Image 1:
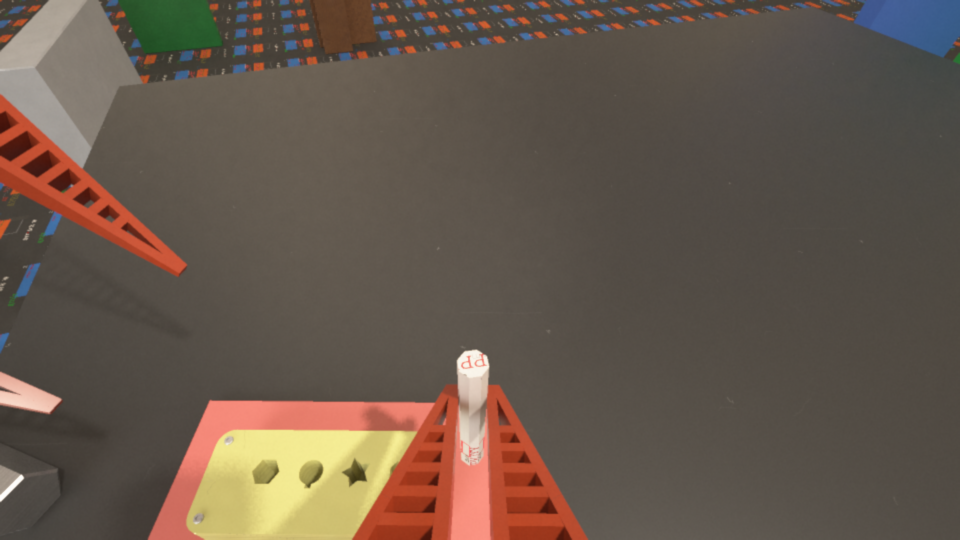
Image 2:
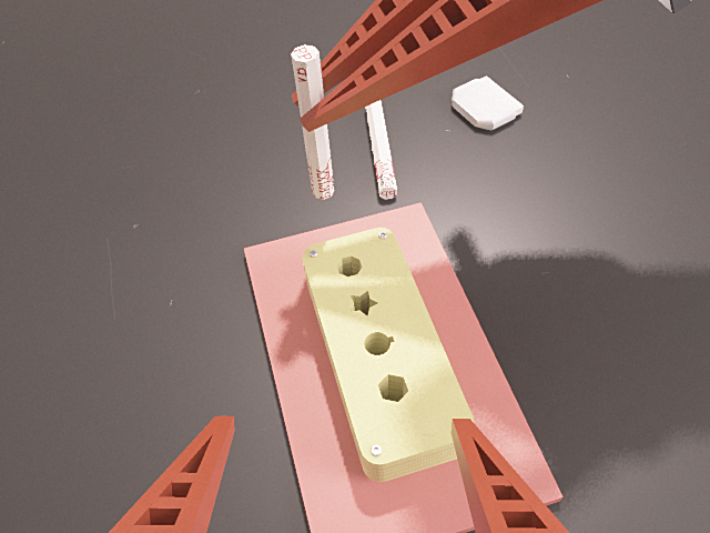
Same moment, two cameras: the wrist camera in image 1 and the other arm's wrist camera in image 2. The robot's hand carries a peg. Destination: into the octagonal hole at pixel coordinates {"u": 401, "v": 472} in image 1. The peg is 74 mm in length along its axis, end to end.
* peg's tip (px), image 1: (471, 453)
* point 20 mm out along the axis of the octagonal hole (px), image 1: (396, 456)
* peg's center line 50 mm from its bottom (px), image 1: (472, 399)
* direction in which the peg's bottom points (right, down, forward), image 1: [-0.02, 0.68, 0.73]
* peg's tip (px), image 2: (323, 191)
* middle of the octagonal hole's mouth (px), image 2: (349, 266)
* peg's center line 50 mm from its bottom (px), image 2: (311, 104)
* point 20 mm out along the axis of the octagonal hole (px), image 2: (346, 238)
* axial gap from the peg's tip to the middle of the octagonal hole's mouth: 18 mm
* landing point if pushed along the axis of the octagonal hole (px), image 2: (326, 216)
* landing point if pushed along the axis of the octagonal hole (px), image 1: (471, 468)
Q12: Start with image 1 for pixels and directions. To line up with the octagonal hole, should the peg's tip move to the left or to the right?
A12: left
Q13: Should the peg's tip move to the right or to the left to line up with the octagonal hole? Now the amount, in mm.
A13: left, 32 mm
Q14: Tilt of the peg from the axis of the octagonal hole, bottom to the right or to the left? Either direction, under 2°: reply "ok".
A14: ok
